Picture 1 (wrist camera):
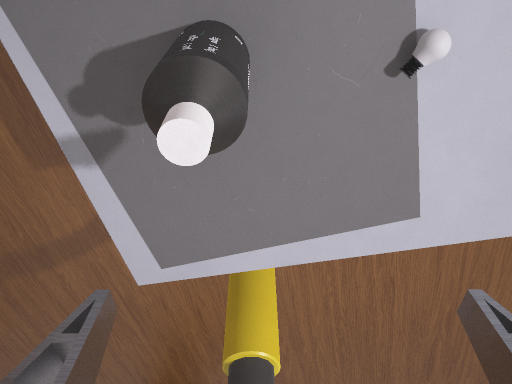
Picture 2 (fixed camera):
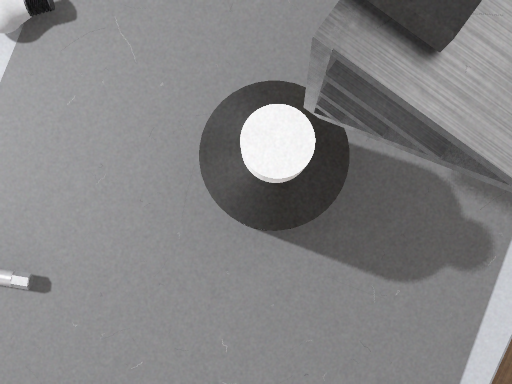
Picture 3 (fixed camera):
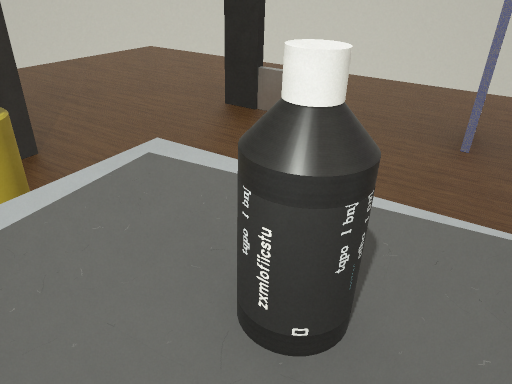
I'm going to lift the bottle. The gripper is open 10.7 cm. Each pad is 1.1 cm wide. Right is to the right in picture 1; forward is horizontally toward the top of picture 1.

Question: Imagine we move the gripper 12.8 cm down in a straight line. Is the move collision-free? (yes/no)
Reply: no
